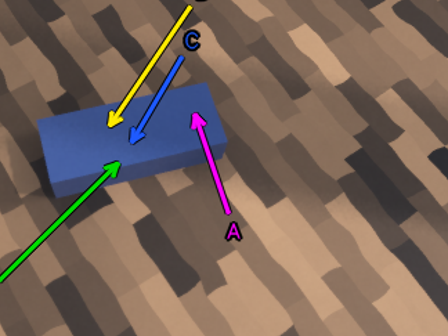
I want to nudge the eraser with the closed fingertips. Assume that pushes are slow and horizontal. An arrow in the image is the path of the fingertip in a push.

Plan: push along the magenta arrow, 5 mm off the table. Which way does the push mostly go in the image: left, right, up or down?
up

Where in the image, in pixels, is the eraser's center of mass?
(131, 139)

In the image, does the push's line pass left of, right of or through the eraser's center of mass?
Right of it

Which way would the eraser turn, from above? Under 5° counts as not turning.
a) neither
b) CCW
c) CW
b
